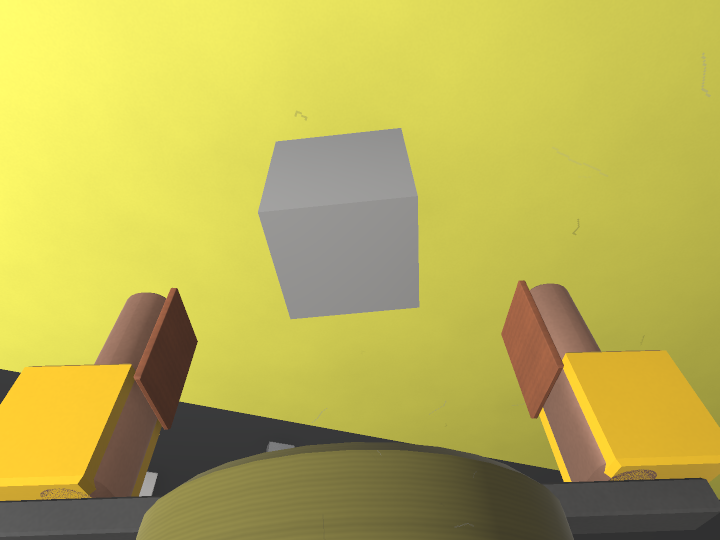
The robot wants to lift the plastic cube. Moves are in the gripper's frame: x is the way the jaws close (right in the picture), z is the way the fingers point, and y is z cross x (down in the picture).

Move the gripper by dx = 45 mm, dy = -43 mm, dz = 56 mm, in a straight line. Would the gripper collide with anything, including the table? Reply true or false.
true

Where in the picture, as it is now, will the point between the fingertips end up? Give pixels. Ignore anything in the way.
(491, 80)

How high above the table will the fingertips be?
5 mm

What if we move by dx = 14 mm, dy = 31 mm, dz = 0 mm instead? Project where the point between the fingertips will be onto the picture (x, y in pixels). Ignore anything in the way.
(393, 375)

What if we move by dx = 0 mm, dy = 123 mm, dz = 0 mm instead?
(354, 493)

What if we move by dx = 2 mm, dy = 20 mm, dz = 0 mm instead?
(358, 355)

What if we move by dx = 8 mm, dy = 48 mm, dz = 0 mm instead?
(375, 405)

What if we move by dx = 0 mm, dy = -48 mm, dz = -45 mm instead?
(350, 314)

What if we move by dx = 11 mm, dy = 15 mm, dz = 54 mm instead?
(375, 235)

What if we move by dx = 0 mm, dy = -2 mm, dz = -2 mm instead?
(350, 310)

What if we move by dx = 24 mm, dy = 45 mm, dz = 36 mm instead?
(409, 322)
